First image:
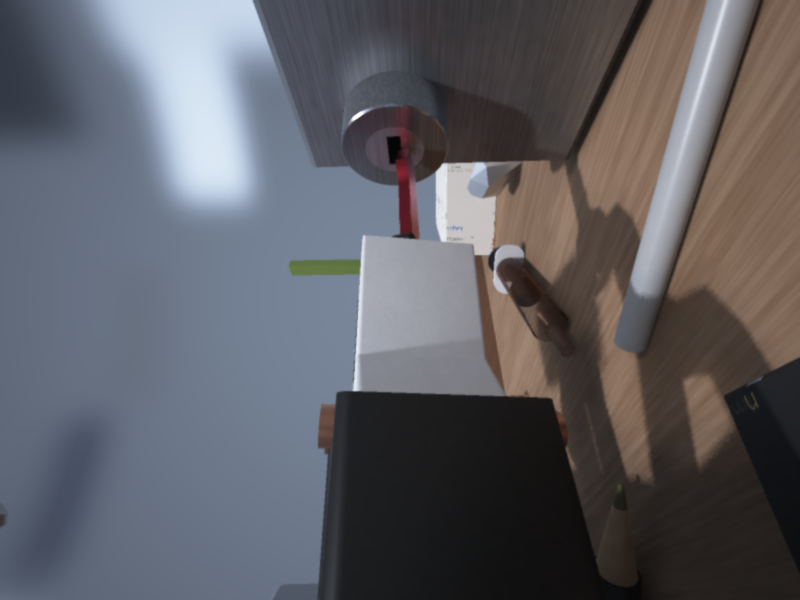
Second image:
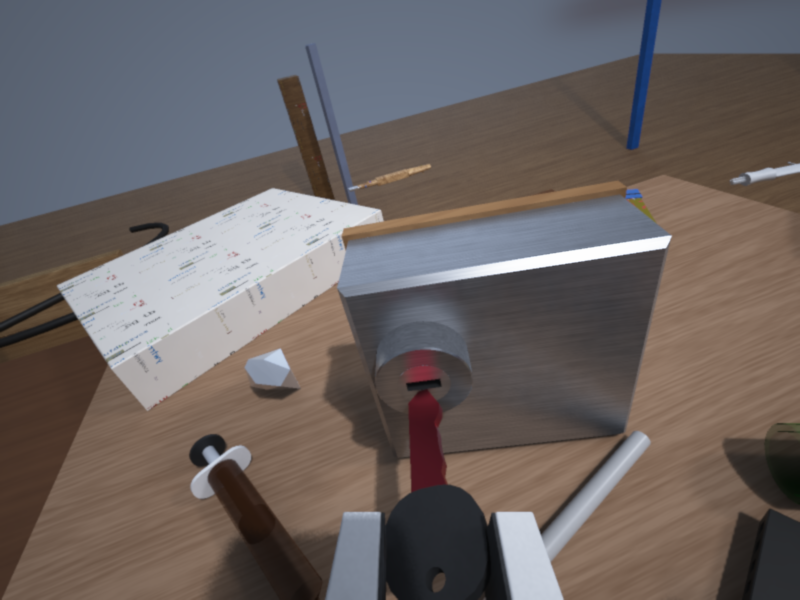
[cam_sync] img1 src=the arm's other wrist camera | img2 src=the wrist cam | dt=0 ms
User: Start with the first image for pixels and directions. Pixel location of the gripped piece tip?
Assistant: (404,153)
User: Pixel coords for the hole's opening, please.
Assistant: (394,150)
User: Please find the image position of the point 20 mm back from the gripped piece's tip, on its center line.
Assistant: (408,218)
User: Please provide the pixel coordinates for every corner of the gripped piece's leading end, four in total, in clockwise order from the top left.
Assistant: (398,150), (408,148), (411,155), (401,158)
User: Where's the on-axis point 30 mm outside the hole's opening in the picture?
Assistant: (392,253)
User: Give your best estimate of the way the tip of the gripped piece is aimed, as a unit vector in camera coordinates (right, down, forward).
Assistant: [-0.04, -0.91, 0.41]
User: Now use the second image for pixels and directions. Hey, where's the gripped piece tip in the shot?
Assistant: (424,393)
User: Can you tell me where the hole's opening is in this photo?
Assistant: (423,384)
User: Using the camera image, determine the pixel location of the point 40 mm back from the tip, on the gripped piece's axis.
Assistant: (436,556)
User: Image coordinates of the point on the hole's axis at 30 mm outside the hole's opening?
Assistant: (430,491)
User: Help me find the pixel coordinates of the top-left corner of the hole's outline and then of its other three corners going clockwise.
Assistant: (405,382), (440,378), (441,386), (407,391)
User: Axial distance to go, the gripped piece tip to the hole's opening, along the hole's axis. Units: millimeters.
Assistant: 0.7 mm
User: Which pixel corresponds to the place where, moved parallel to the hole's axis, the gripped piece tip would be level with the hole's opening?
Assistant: (424,391)
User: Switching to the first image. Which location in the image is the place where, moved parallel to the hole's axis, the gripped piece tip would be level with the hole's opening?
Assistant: (404,151)
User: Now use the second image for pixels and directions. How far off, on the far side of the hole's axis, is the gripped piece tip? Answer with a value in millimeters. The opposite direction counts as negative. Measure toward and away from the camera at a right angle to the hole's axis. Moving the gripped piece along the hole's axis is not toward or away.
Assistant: 2.5
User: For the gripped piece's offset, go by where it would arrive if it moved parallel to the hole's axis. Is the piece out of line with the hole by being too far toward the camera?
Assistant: No
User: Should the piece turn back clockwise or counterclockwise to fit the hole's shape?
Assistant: clockwise
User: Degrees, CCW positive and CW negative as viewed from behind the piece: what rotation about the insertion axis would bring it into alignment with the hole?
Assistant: -13°
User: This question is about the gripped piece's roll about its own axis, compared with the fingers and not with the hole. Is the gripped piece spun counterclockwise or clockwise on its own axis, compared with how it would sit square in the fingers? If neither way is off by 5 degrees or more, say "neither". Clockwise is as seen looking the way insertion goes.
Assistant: counterclockwise
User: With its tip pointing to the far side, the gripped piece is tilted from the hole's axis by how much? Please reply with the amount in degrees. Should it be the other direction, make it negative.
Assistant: -3
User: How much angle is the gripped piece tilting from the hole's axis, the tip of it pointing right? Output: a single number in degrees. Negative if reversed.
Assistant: -1
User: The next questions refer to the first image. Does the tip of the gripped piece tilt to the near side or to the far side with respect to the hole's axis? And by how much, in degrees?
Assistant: 0 degrees
